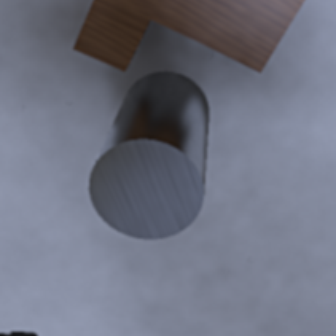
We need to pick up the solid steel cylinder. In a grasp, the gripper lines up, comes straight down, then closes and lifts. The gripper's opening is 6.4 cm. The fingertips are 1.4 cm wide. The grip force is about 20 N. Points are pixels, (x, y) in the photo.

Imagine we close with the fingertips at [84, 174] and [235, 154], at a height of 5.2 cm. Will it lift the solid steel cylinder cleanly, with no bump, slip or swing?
Yes
